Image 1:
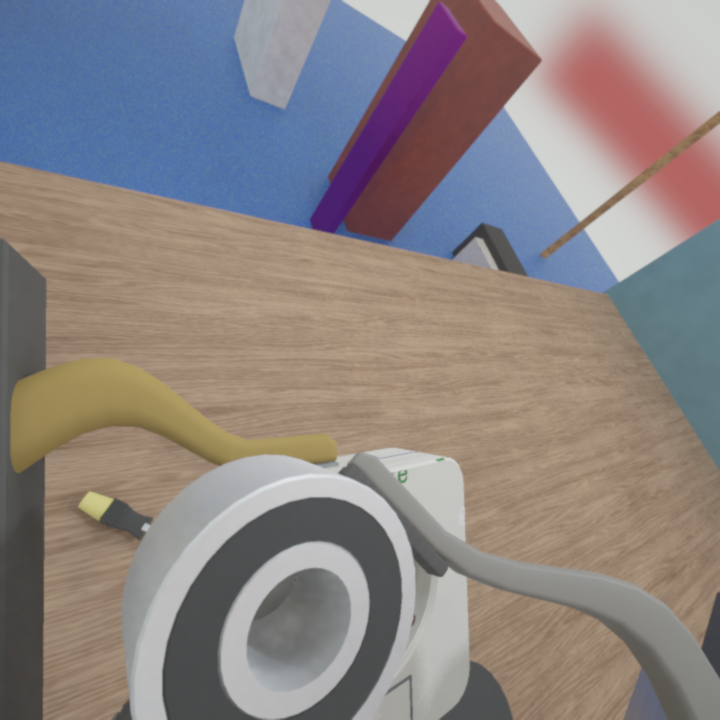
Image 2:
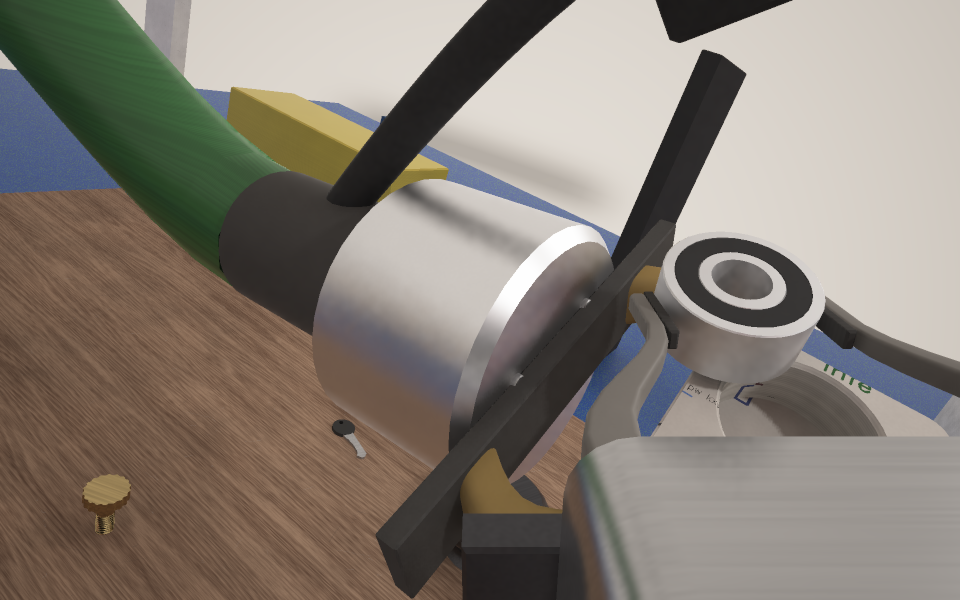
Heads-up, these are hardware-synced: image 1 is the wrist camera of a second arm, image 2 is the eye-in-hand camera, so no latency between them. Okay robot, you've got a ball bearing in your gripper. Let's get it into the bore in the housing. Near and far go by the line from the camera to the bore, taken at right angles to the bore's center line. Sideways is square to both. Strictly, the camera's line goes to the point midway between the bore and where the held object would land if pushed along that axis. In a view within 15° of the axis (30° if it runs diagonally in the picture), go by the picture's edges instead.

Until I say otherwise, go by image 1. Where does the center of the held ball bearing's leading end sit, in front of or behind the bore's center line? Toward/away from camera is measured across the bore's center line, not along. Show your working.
Image 1: leading end at [257, 574], bore at [373, 593]
Image 2: leading end at [722, 325], bore at [802, 427]
Let g be the gap along the axis, d the offset away from image 1's camera, and s the offset downward in image 1
s ≈ 7.6 mm
In image 1 it looks -16.2 mm out along the axis: 0.73 g + 0.68 d - 0.04 s = -16.2
In image 2 it looks 7.3 mm out along the axis: 0.69 g - 0.37 d - 0.63 s = 7.3
Solving: g = 3.2 mm, d = -26.8 mm
Answer: In front
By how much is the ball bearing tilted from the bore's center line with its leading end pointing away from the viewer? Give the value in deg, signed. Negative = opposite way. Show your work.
Leading end at [257, 574]
10 mm back along its center line: [284, 605]
If it were straight, that would be at [290, 602]
The difference has a component of 4.0 px toward the viewer
At about 6.21 px/mm, that's 4.0 / 6.21 = 0.6 mm
Its tail end leans asin(0.6 / 10) = 3° that way, so its leading end points away from the viewer
Answer: 3
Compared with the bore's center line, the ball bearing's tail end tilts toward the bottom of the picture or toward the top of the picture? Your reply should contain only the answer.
Down
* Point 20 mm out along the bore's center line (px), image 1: [459, 646]
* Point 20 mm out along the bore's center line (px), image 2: [851, 374]
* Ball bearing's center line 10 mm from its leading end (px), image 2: [734, 296]
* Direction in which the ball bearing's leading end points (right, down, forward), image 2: [0.00, 0.72, 0.70]
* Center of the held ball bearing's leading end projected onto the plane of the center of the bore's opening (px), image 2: [717, 334]
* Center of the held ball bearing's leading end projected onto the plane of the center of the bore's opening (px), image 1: [248, 566]
